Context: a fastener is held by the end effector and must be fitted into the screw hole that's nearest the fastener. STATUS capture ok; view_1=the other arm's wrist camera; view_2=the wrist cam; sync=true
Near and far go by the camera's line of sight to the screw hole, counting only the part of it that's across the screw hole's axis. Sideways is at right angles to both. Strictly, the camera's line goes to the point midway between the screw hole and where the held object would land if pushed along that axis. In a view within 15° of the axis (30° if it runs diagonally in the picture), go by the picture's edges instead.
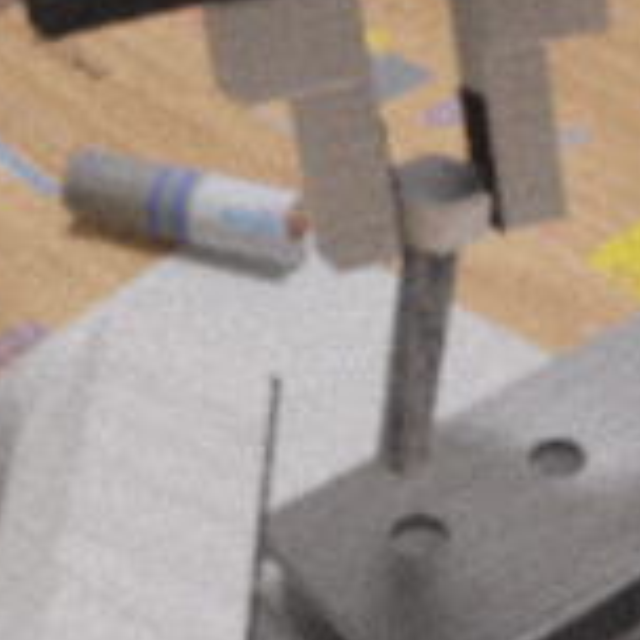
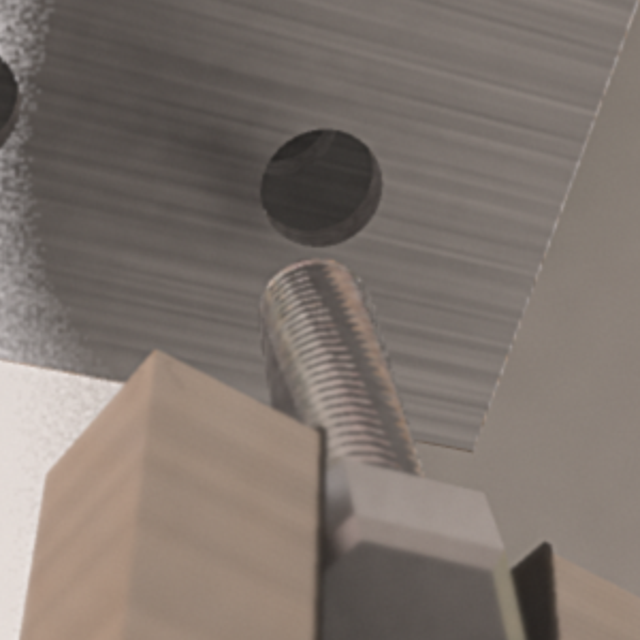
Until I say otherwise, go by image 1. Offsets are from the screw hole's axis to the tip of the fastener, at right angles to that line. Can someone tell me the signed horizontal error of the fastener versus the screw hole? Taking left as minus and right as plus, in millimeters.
-2.8 mm
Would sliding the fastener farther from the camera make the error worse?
Yes
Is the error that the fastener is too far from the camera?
Yes
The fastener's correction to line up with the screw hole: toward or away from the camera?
Toward
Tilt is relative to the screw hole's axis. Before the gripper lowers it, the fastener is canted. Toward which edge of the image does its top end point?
Right
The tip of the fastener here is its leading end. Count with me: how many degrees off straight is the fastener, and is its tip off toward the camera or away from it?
3 degrees, toward the camera.
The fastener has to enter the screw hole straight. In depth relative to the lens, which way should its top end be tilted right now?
Toward the lens
